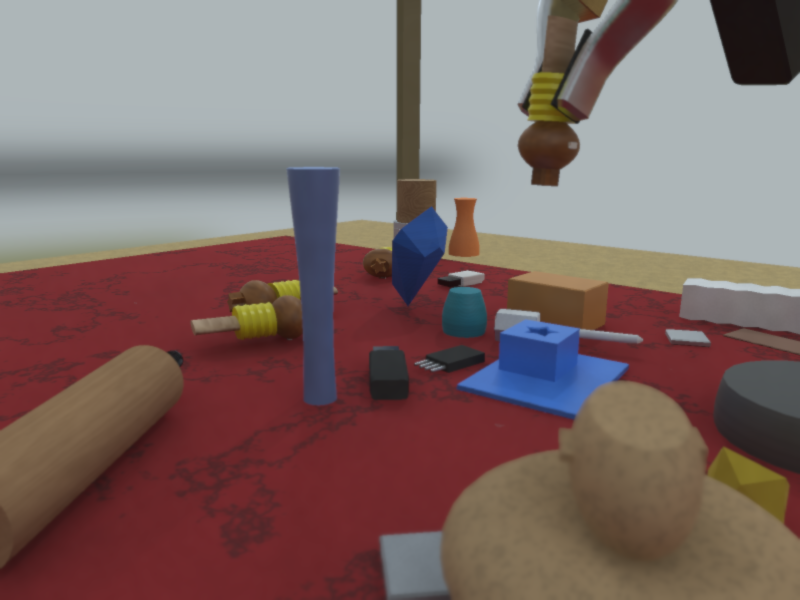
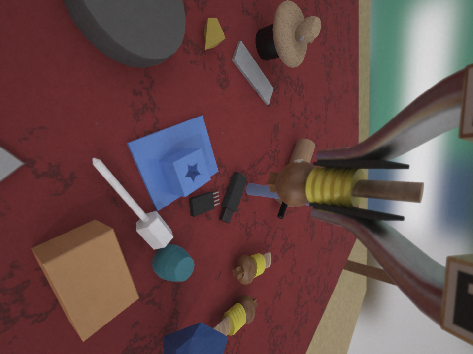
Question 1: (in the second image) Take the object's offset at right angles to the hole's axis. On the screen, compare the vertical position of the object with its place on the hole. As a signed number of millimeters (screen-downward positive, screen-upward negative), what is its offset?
+1.2 mm

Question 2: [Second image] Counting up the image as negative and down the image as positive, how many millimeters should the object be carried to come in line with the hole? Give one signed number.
-1.2 mm

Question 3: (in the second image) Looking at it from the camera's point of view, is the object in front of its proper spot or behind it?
behind

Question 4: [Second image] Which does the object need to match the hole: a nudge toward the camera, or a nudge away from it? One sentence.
It needs a nudge toward the camera.

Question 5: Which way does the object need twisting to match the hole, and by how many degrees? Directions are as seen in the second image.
Counterclockwise, 14°

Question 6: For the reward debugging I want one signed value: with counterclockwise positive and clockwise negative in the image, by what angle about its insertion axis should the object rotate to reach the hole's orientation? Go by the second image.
14°

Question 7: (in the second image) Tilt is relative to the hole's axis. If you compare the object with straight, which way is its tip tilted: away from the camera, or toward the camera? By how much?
Away from the camera, 3 degrees

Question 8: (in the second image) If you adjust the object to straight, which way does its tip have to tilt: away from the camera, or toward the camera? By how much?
Toward the camera, 3 degrees
